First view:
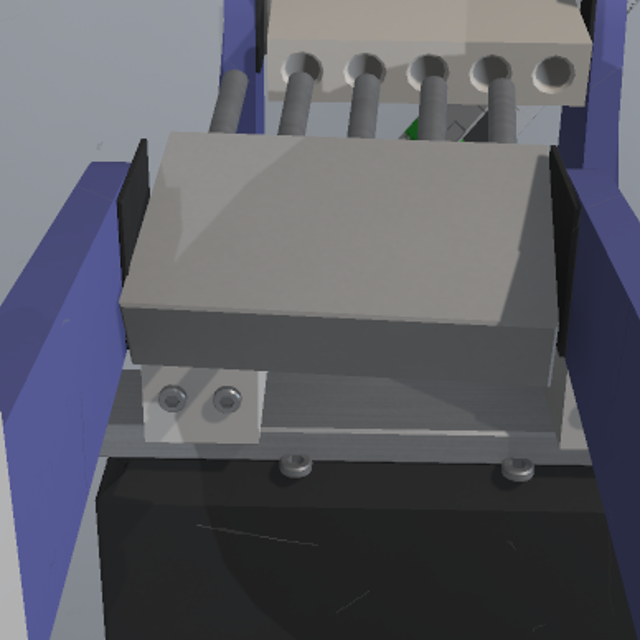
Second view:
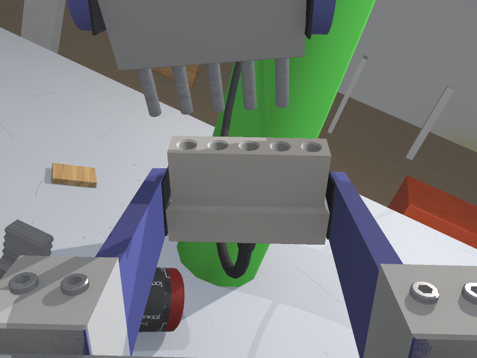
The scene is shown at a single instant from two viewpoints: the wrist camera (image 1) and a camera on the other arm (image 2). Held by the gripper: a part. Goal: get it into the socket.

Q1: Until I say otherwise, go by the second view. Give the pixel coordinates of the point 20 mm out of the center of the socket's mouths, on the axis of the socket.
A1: [251, 70]
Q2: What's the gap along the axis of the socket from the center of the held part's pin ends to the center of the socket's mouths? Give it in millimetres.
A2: 8.8 mm
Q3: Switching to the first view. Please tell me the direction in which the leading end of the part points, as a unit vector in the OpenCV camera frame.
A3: [0.09, -0.66, 0.74]
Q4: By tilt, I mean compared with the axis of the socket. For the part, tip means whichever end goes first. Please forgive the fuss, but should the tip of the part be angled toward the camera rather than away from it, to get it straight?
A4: No
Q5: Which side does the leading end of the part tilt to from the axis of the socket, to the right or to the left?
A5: Right
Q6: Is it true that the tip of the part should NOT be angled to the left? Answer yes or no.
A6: no
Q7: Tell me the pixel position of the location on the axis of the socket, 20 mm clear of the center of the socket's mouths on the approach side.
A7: [437, 152]
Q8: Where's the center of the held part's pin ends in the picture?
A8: [367, 84]
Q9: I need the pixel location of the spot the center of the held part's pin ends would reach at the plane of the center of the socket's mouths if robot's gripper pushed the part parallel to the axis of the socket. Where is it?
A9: [366, 52]
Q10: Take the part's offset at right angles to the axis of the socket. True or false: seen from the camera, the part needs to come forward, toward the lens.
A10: False
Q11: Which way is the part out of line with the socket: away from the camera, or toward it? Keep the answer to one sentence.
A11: It is out of line toward the camera.
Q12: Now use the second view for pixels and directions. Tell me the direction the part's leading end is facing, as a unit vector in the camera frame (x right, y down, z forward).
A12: [0.07, 0.71, 0.70]
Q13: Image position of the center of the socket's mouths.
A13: [249, 145]
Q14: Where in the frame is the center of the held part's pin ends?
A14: [218, 108]
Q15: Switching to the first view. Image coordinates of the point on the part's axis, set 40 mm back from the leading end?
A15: [337, 340]
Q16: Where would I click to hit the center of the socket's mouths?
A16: [427, 73]
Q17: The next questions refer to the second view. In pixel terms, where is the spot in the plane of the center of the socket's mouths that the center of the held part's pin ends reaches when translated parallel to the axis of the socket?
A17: [219, 139]
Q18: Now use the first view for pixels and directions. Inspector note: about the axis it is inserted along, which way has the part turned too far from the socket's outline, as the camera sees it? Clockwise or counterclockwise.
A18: counterclockwise
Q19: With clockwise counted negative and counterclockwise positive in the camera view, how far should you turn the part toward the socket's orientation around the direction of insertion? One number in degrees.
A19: -2°
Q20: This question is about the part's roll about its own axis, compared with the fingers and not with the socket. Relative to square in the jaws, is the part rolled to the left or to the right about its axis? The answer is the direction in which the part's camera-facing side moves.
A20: Left
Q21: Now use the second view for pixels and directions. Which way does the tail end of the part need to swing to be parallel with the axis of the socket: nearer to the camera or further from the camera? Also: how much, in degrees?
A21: Further, 11 degrees
